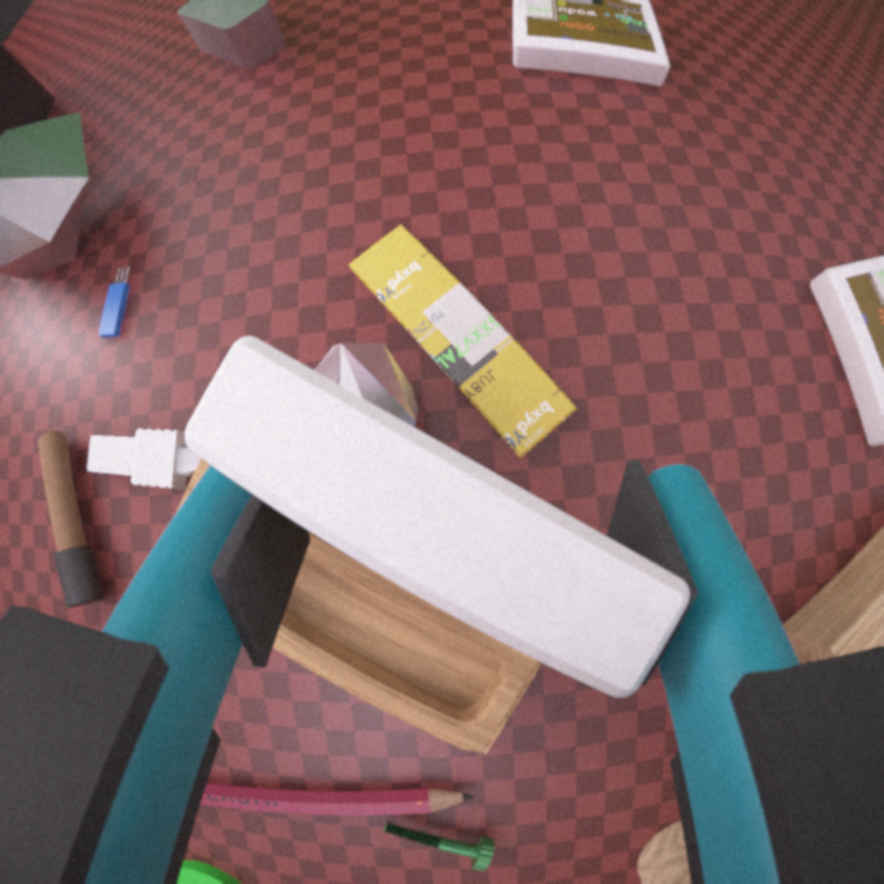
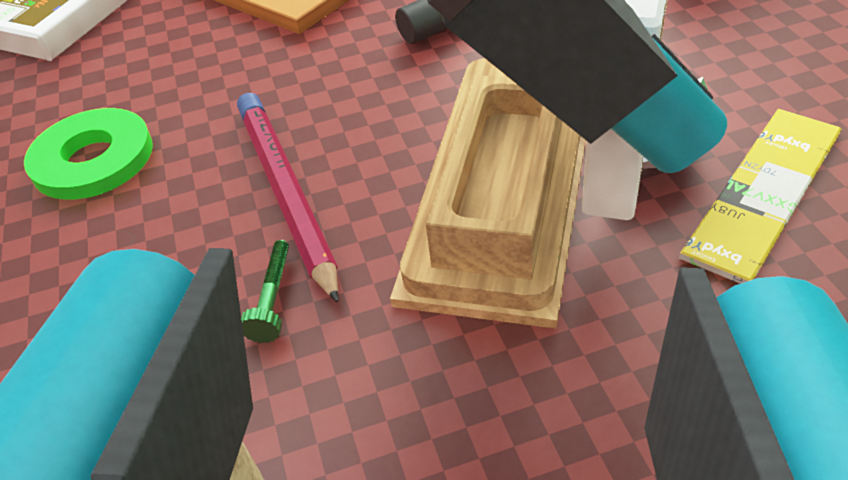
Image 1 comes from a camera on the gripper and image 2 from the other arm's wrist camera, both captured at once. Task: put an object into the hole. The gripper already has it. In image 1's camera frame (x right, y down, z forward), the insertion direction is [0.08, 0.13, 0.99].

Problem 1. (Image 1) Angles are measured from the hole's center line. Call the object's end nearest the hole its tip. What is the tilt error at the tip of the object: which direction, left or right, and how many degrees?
Left, 2.6°
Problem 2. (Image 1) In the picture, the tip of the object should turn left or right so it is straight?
right
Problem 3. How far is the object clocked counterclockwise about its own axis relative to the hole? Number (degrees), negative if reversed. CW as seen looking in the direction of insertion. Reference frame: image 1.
-2.8
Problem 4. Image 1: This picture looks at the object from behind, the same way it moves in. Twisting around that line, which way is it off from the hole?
Clockwise.
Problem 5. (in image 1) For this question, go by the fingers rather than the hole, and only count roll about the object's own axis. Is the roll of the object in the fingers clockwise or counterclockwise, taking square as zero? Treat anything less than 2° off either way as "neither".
Clockwise
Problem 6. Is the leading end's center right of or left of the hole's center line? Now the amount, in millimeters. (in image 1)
16.3 mm right
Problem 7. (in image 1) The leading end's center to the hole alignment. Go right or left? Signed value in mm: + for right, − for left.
-16.3
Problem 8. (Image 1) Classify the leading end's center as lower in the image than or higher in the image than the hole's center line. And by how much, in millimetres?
30.9 mm higher
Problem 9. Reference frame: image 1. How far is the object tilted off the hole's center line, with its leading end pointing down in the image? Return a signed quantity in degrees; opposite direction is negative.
-1.1
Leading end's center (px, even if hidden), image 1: (446,507)
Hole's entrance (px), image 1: (375,639)
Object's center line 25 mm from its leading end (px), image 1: (442,510)
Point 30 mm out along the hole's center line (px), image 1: (340,682)
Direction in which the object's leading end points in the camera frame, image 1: [0.03, 0.11, 0.99]
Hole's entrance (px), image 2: (500,146)
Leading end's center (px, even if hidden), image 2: (619,151)
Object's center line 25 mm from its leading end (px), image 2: (627,82)
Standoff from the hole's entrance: 2.0 mm
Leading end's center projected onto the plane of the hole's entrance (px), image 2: (618,156)
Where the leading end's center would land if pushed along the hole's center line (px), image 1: (446,507)
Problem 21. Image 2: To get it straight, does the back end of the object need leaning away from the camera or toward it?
Away from the camera
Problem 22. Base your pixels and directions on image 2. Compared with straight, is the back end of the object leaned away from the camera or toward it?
Toward the camera
